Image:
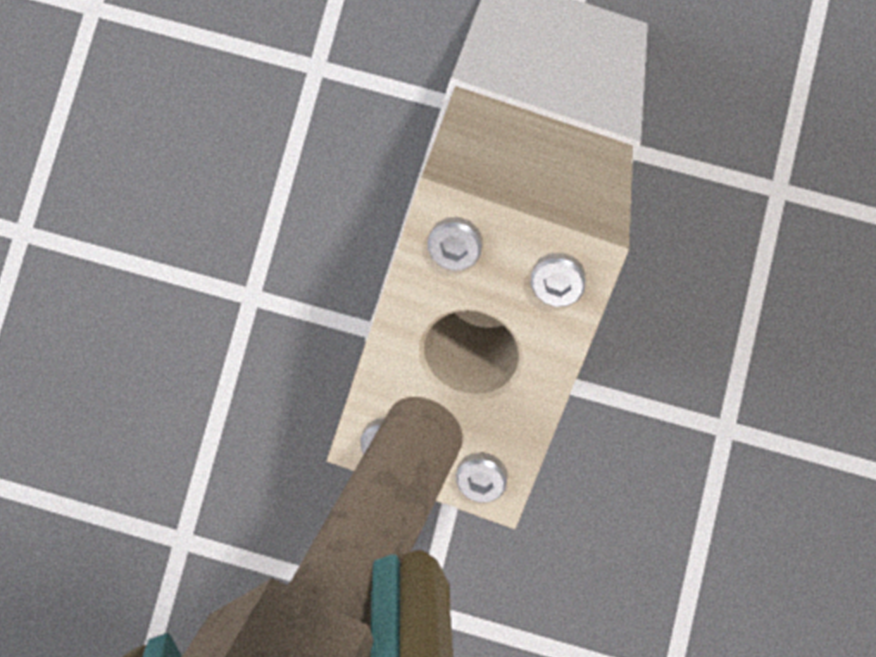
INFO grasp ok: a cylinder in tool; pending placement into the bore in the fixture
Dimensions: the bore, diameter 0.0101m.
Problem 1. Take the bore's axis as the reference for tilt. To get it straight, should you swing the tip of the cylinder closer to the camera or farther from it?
farther
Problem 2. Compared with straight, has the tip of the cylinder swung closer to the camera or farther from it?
closer
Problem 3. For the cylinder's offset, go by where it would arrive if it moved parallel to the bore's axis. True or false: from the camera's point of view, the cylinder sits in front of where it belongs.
False
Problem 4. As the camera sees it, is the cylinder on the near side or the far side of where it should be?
the far side
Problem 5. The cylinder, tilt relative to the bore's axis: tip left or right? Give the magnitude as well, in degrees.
9.3 degrees right
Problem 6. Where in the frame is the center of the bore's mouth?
(470, 355)
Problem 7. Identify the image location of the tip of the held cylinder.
(424, 430)
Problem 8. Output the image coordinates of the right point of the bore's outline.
(517, 367)
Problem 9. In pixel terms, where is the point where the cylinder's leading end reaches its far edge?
(418, 460)
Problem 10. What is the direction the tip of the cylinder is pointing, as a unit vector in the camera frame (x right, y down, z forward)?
[0.36, -0.39, 0.85]
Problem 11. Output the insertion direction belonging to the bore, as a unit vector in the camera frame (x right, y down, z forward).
[0.19, -0.34, 0.92]
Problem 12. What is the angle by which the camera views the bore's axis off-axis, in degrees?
32.8
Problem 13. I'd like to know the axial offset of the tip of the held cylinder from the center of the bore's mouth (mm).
5.8
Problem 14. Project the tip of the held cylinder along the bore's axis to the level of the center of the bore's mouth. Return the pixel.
(432, 398)
